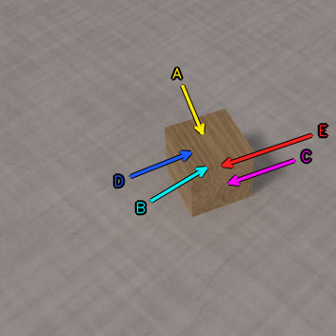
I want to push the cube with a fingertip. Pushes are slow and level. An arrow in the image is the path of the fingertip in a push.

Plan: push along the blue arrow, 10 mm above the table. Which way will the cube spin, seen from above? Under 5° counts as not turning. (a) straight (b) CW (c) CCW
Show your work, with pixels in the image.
The push goes from (131, 176) to (189, 153).
In the image, it goes mostly right.
The center of mass is at (209, 162). Projected to the push's height, it's at (209, 172).
The push's line passes above the center of mass.
Pushing right, above the center of mass, turns it clockwise.
Answer: b
